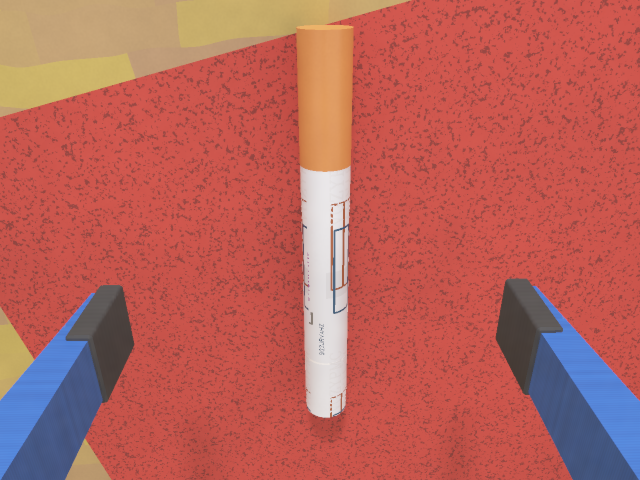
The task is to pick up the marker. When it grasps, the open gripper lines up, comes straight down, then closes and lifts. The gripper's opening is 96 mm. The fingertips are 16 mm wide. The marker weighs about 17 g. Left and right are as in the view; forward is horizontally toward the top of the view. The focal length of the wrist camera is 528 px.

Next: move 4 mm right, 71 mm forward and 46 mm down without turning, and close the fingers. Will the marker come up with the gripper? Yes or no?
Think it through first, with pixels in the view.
Open fingertips: (155, 7) and (500, 4)
Their height above the table: 8 mm
Way in: clear.
The fingers overlap it by 9 mm from their tips.
Width at the pads: 15 mm
Once gripped, the pads press on it head-on.
Weight: about 17 g
Center of mass: (325, 246), 69 mm horizontally from the middle of where it's gripped
The pads can hold that.
Answer: Yes
